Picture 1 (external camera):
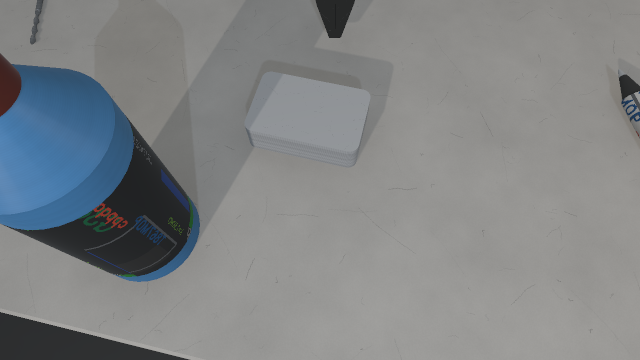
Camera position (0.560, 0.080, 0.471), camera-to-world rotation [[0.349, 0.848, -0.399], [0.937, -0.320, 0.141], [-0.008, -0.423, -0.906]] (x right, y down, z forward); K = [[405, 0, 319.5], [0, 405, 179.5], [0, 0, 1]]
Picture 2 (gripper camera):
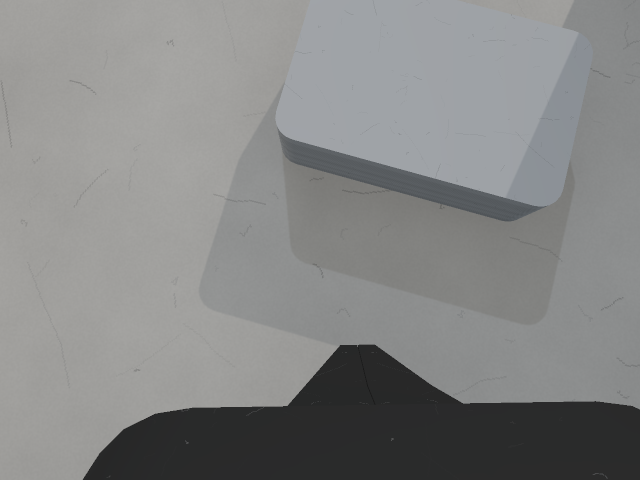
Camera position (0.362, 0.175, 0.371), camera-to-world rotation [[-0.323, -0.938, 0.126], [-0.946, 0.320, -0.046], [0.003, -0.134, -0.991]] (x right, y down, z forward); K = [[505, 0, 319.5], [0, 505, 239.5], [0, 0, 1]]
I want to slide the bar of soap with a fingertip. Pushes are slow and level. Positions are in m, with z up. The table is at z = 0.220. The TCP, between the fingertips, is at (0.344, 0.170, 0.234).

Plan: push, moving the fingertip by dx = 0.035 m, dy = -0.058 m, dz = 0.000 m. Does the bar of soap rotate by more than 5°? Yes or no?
Yes

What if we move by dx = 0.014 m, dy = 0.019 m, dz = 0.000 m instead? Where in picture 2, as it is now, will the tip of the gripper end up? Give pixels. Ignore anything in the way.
(271, 339)
